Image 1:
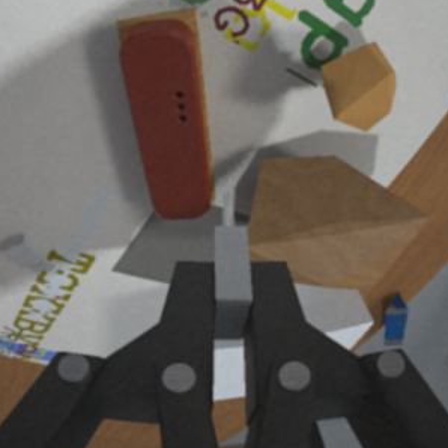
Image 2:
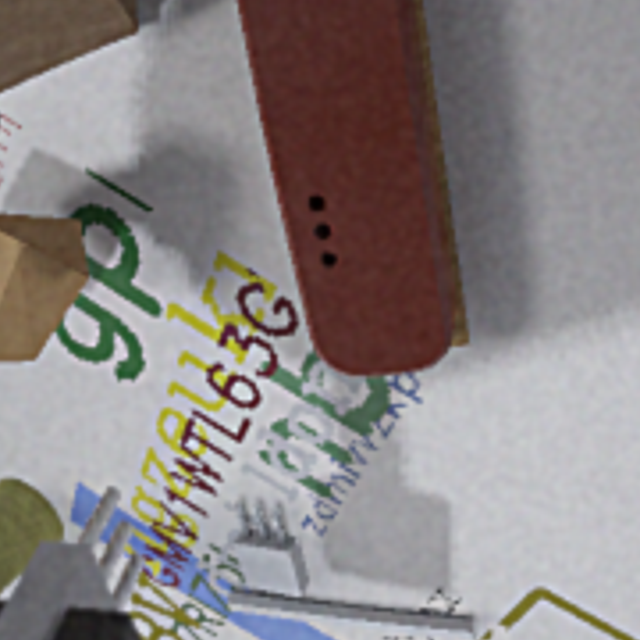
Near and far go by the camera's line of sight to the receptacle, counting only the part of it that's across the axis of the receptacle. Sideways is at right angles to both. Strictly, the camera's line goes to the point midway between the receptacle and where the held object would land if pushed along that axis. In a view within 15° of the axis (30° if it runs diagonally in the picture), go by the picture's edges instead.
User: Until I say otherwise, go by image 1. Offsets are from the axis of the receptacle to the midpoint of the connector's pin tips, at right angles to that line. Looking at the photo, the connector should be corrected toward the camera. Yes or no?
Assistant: No
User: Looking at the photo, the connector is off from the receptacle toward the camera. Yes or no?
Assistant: Yes
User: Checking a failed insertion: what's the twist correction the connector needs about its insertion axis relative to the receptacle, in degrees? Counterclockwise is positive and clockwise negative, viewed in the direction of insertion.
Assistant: 6°
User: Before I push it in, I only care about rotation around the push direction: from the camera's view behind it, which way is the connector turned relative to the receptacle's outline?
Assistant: Clockwise
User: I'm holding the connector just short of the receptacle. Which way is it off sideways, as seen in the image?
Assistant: Right.
